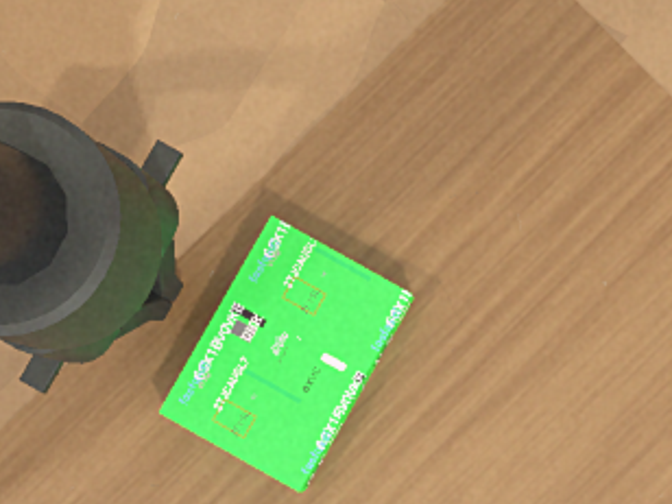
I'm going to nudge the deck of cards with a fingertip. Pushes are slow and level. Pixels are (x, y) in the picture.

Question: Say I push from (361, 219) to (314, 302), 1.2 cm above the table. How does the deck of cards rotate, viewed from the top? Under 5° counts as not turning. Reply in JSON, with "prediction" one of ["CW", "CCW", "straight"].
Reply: {"prediction": "straight"}
